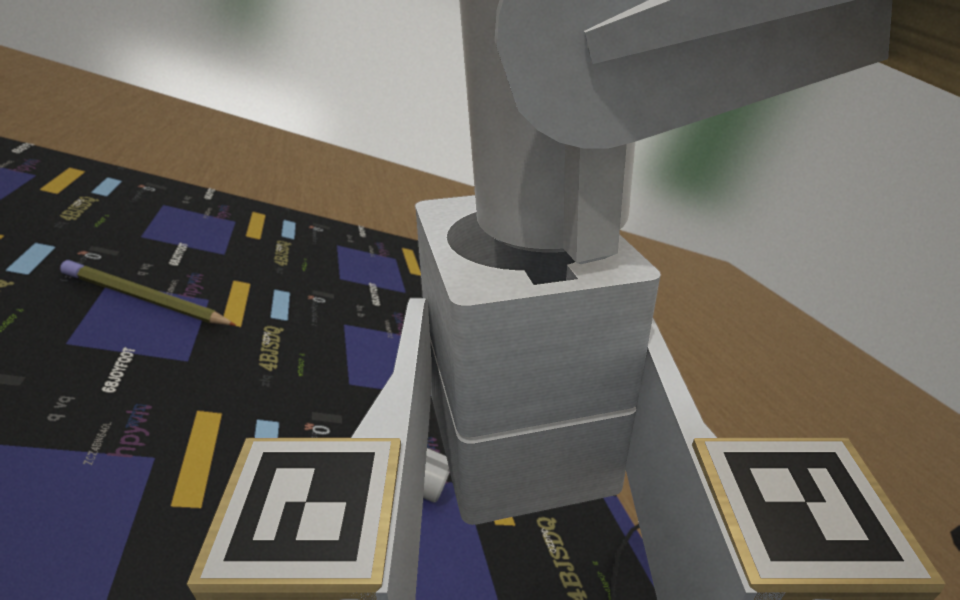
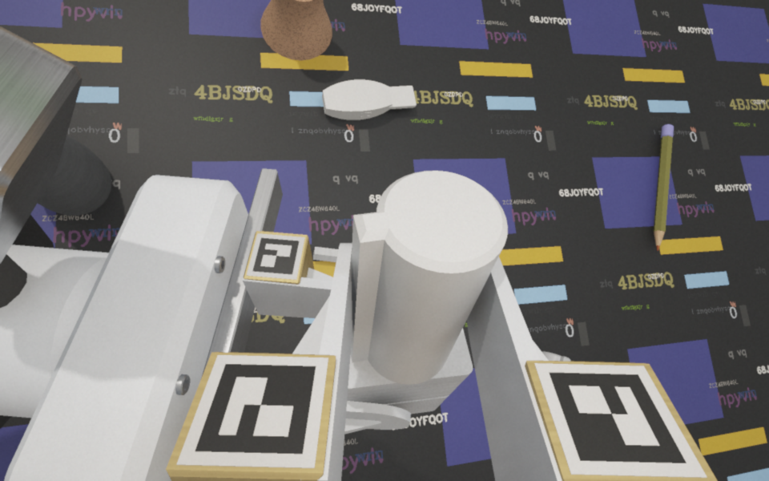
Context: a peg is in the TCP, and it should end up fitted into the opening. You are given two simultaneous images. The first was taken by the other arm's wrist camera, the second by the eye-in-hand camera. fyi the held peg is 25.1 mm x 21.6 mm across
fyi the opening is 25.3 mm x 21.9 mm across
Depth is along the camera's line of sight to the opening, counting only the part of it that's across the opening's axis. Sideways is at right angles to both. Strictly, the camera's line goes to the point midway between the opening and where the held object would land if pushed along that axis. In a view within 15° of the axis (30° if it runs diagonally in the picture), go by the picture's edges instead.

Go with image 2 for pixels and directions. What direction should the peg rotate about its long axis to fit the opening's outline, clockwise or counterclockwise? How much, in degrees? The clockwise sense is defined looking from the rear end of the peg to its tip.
Clockwise, 4 degrees
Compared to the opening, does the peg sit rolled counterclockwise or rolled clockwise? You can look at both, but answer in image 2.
Counterclockwise
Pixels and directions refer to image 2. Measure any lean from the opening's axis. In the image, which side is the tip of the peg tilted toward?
Right
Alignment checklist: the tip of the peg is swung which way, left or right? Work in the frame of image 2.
right
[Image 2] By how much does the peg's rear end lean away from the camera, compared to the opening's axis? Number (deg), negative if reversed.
2
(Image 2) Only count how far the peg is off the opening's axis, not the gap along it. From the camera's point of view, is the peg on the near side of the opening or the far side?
The near side.
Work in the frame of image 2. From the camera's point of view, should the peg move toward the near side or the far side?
Toward the far side.
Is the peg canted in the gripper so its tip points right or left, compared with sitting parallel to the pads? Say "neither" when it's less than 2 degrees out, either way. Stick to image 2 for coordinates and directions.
Left
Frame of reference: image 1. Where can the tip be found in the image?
(551, 219)
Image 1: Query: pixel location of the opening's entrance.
(522, 234)
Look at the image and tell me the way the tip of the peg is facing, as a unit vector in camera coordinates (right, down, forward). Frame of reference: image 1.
[0.08, 0.82, 0.57]
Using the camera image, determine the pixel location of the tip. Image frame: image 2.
(405, 343)
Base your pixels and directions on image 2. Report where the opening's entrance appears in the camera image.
(400, 329)
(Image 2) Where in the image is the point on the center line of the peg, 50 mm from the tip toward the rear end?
(442, 217)
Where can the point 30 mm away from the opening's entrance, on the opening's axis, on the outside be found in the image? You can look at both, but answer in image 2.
(423, 274)
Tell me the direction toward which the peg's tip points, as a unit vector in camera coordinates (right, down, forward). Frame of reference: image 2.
[-0.07, 0.60, 0.80]
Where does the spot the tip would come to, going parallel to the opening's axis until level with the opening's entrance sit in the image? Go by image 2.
(404, 346)
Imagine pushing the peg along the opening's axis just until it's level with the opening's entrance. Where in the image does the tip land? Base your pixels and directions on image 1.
(550, 230)
